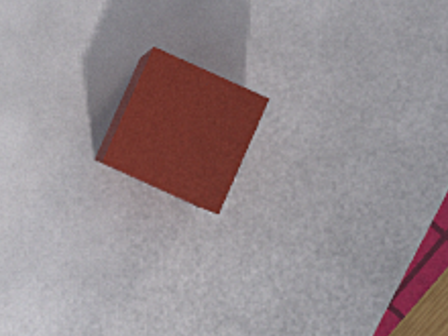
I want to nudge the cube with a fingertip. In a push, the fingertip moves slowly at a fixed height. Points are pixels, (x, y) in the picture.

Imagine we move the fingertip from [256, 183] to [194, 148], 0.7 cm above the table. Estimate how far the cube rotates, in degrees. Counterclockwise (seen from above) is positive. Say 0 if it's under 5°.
0
